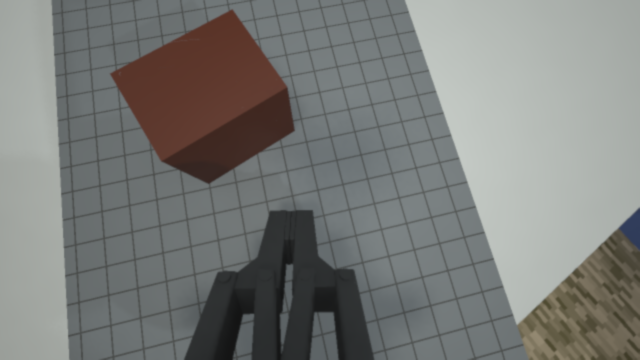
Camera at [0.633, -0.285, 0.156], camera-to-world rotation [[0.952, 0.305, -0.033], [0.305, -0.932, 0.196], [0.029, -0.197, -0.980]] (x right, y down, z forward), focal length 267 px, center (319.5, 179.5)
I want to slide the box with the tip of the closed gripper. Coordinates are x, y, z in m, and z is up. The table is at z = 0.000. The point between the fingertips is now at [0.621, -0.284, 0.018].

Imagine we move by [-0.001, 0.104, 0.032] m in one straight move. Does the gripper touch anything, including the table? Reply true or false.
false
